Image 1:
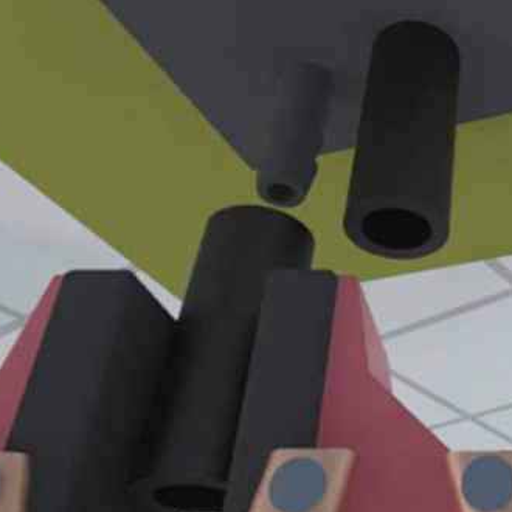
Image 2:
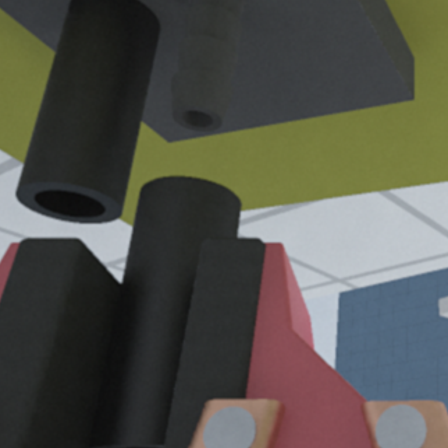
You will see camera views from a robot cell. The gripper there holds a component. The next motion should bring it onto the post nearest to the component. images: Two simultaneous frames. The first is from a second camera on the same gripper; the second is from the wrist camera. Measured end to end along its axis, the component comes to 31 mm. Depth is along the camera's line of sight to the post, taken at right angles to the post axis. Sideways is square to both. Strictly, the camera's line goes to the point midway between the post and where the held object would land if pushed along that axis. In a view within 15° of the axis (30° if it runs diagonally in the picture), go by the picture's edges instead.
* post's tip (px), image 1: (281,193)
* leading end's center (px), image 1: (262,235)
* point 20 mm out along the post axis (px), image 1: (248,329)
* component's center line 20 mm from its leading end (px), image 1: (223,393)
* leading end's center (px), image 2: (192,197)
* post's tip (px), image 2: (197,119)
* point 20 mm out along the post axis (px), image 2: (173,264)
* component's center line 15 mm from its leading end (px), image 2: (173,311)
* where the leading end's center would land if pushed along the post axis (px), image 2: (202,133)
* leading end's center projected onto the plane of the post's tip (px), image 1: (277,174)
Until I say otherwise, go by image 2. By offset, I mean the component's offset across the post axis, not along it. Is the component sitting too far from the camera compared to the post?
Yes
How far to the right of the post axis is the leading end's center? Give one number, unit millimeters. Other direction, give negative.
0.9
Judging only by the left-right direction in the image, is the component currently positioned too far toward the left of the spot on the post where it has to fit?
No
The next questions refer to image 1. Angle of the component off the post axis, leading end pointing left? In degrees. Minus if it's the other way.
0
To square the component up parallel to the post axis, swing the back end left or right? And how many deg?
0°
